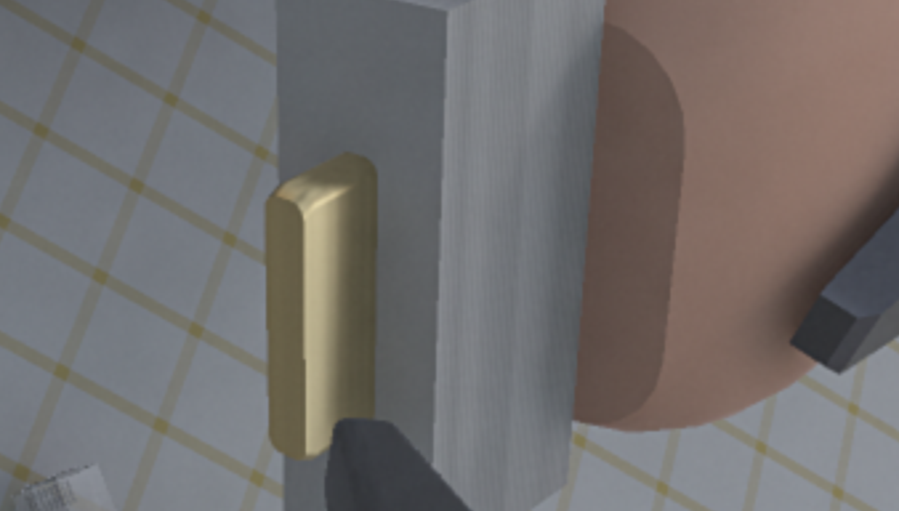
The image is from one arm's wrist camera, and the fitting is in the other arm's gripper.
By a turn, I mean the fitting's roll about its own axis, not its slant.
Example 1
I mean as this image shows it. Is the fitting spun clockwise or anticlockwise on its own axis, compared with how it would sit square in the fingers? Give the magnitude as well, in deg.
22° anticlockwise
